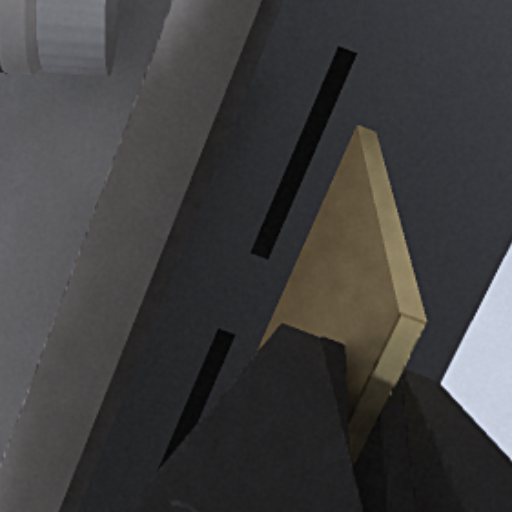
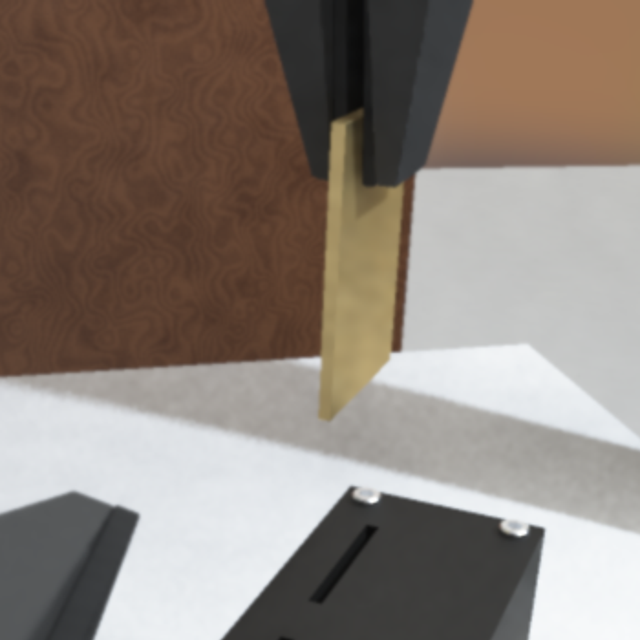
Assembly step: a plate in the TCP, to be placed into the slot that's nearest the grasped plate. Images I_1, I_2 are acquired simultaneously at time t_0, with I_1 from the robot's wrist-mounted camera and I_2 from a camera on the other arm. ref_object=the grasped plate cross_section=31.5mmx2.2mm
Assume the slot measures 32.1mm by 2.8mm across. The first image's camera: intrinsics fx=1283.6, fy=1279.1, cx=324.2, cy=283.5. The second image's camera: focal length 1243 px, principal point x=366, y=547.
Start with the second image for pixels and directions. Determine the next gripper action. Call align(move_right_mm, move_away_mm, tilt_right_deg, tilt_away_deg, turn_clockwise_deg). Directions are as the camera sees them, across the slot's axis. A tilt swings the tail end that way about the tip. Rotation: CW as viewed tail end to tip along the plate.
align(0.0, -0.1, 0, 0, 0)
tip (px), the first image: x=310, y=253
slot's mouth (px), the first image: x=302, y=156
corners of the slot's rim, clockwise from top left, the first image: x=338, y=45, x=357, y=53, x=268, y=259, x=249, y=253
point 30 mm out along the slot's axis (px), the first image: x=308, y=236
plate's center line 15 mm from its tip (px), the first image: x=315, y=309
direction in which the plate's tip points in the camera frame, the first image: [-0.04, -0.40, 0.92]
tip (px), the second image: x=356, y=388
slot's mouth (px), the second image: x=345, y=562
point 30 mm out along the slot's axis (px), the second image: x=354, y=418
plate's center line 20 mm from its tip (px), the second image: x=363, y=279
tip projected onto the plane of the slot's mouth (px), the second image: x=345, y=561
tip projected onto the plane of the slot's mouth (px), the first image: x=302, y=155
